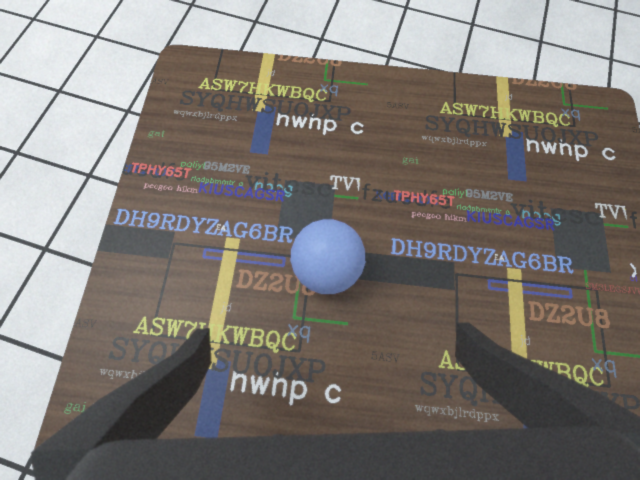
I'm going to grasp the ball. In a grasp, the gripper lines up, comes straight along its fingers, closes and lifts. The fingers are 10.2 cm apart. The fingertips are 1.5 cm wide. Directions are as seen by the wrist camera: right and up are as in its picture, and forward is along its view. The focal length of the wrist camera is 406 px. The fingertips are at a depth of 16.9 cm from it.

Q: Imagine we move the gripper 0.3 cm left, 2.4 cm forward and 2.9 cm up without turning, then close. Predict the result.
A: The fingers miss it, and close on air.
